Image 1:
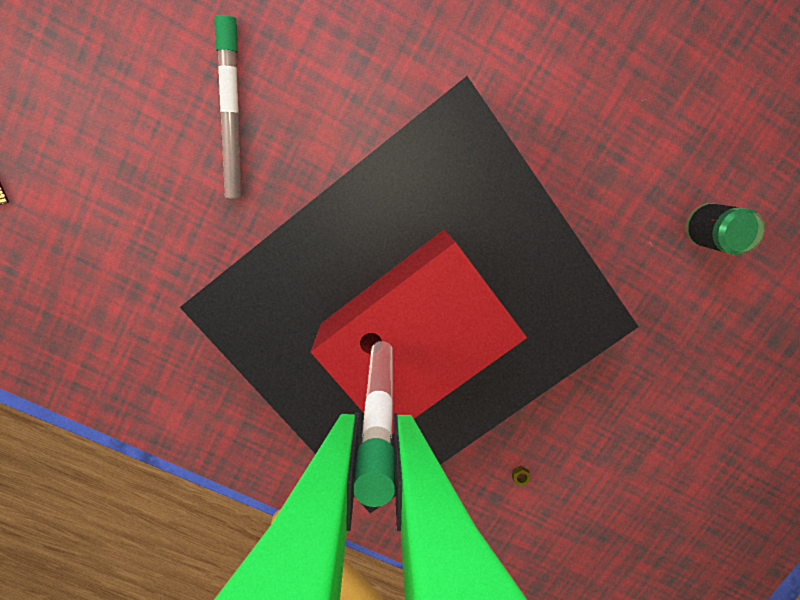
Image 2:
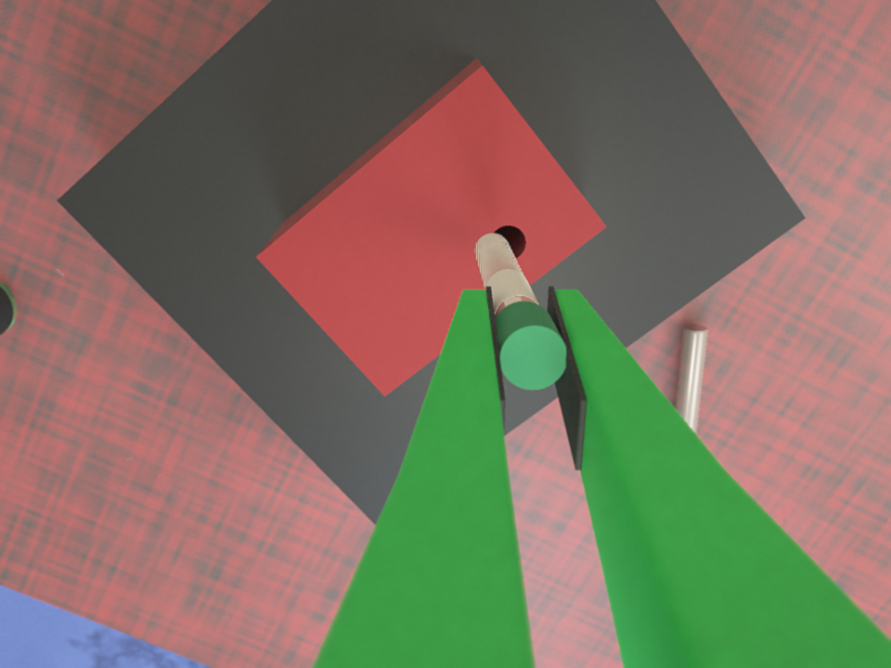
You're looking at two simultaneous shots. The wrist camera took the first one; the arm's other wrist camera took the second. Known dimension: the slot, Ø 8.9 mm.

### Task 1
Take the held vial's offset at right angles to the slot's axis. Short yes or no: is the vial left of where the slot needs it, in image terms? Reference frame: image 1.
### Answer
No
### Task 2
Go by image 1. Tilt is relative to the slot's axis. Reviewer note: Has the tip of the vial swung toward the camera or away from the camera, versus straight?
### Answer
The tip has swung 3° toward the camera.
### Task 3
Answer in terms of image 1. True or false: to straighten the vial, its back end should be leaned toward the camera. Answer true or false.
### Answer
true
